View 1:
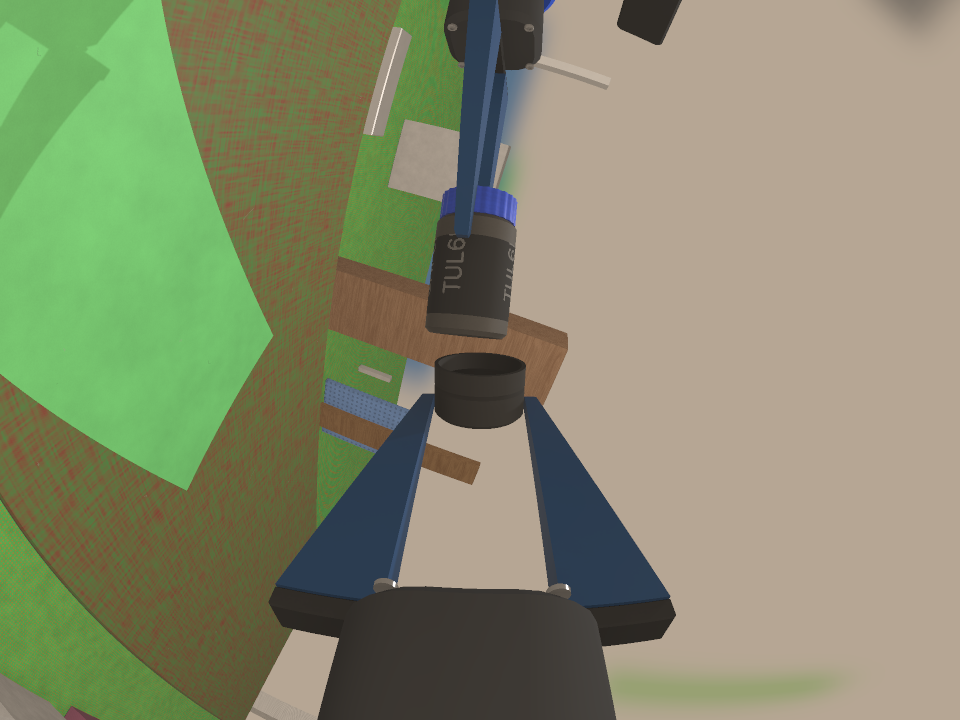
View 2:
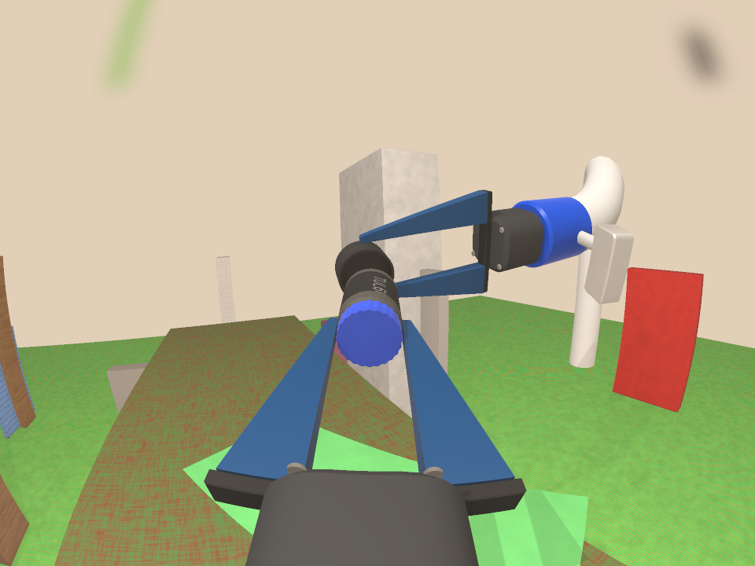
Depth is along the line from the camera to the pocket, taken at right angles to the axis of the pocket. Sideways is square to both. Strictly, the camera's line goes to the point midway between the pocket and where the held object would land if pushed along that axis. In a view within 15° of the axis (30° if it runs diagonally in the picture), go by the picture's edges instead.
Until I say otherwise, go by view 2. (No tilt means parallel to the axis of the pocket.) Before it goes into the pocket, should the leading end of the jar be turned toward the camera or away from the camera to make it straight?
toward
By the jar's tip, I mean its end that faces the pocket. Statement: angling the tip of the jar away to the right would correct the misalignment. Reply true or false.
false
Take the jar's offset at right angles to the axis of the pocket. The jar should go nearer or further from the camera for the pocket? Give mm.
Nearer, 6.4 mm.
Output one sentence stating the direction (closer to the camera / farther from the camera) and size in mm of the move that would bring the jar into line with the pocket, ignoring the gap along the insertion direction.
Move it 6.4 mm closer to the camera.
